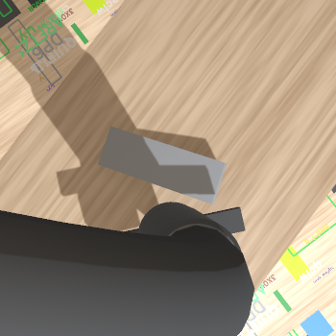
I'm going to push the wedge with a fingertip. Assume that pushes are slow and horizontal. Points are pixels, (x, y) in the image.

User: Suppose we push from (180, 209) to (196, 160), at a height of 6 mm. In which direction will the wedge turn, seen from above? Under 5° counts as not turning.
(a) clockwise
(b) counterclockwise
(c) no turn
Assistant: b
